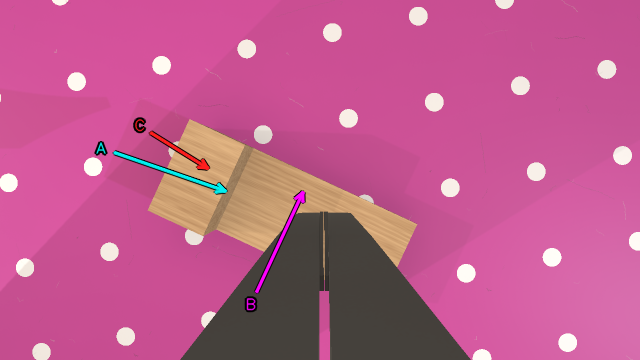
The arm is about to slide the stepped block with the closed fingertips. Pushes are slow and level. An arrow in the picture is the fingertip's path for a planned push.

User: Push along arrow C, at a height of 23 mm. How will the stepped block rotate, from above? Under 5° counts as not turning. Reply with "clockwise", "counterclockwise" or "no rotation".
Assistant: no rotation

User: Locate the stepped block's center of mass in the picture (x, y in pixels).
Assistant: (269, 204)
